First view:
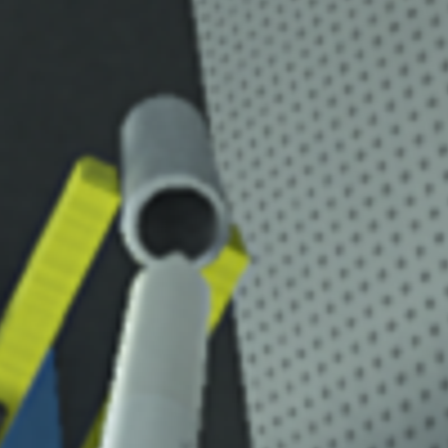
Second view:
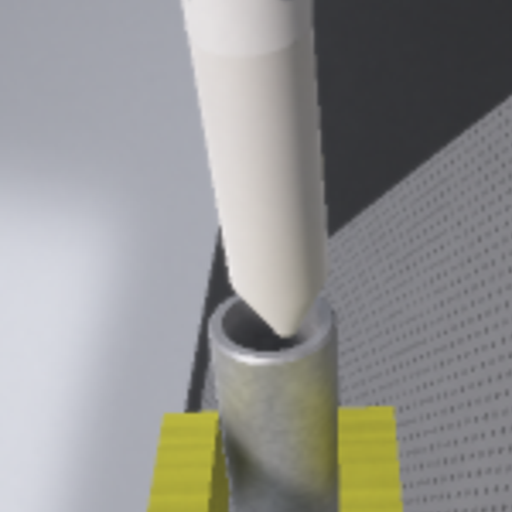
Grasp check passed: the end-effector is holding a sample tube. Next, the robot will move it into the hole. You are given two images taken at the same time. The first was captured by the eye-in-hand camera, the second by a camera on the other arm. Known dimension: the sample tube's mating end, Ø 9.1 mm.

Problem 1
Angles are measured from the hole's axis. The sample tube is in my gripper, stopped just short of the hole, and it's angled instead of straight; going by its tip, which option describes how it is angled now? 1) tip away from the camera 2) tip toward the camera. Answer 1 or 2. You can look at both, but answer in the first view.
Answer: 2

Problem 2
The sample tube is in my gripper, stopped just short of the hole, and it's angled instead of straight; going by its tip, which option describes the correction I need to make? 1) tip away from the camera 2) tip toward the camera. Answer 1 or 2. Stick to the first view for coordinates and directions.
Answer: 1

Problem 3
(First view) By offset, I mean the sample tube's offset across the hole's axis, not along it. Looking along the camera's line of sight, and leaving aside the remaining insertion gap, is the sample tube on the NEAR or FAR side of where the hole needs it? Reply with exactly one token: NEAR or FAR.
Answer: FAR

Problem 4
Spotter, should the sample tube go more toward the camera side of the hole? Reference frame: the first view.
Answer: Yes
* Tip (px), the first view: x=177, y=261
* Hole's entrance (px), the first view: x=177, y=225
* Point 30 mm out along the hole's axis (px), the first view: x=190, y=311
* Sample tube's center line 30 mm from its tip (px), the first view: x=156, y=403
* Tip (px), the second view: x=286, y=327
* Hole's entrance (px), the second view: x=271, y=319
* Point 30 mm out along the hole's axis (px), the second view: x=249, y=40
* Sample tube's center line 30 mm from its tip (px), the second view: x=255, y=74
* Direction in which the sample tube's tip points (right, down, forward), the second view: [0.03, 0.58, 0.82]
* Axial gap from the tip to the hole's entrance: 1.8 mm
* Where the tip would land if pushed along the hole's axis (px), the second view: x=287, y=342
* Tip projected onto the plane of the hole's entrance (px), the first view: x=176, y=257
